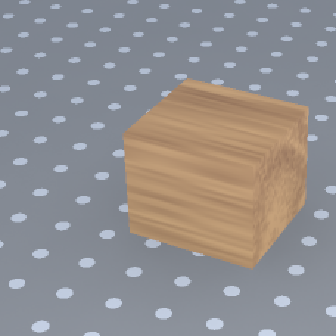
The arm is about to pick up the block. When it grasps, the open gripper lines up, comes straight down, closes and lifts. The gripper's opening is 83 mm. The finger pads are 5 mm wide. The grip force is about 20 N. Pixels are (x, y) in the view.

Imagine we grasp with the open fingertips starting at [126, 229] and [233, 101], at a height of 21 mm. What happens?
It's held firmly, and lifts cleanly.
